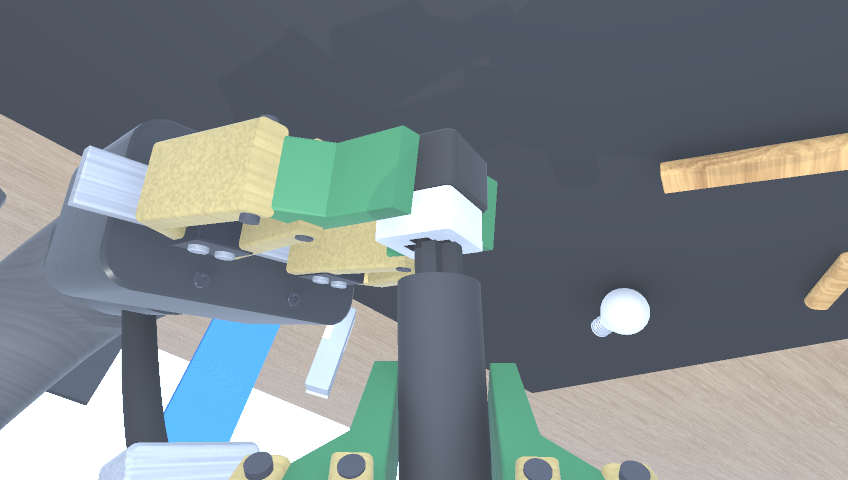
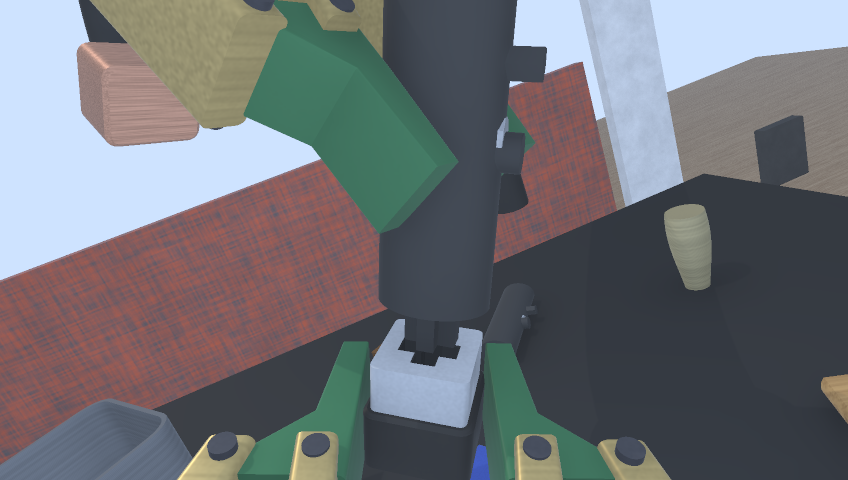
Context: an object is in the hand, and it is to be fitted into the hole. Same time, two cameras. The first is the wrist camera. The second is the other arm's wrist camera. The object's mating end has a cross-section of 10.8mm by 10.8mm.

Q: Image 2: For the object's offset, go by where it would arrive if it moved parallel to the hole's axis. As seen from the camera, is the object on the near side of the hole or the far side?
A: far
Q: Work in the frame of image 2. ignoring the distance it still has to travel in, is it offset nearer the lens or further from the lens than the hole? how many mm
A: further from the lens, 2.1 mm
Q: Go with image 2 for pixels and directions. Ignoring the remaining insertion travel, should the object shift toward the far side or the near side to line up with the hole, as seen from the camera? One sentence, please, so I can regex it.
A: It should shift toward the near side.
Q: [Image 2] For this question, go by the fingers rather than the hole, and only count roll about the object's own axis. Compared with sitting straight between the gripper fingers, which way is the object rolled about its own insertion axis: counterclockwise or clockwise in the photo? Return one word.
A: counterclockwise
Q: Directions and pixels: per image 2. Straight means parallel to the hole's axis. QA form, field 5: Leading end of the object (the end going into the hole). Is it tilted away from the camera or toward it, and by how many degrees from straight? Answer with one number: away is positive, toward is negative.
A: -3°
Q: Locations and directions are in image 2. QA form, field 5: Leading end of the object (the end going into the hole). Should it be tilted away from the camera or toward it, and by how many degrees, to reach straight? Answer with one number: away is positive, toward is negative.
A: 3°
